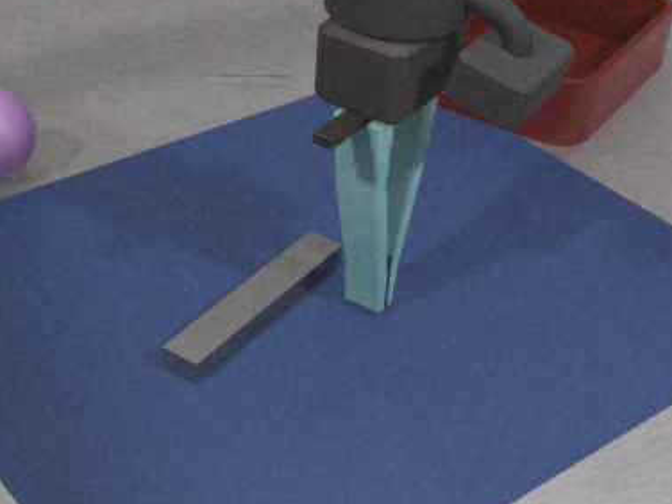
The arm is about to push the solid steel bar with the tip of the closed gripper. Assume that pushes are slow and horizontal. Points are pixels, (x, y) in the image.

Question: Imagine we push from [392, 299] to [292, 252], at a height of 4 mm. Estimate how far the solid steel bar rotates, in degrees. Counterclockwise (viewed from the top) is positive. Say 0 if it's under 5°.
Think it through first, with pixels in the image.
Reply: In the image, it goes mostly left.
The center of mass is at [257, 303].
The push's line passes above the center of mass.
Pushing left, above the center of mass, turns it counterclockwise.
Answer: 25
